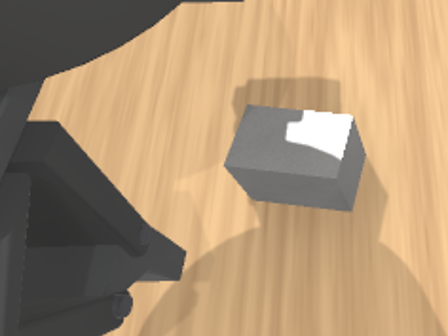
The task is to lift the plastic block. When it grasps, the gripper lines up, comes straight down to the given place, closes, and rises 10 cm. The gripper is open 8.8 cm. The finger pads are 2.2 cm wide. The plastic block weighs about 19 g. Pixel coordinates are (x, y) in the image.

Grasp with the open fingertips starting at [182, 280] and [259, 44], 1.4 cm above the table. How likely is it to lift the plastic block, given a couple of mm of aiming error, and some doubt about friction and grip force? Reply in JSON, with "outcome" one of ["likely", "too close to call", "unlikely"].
{"outcome": "likely"}
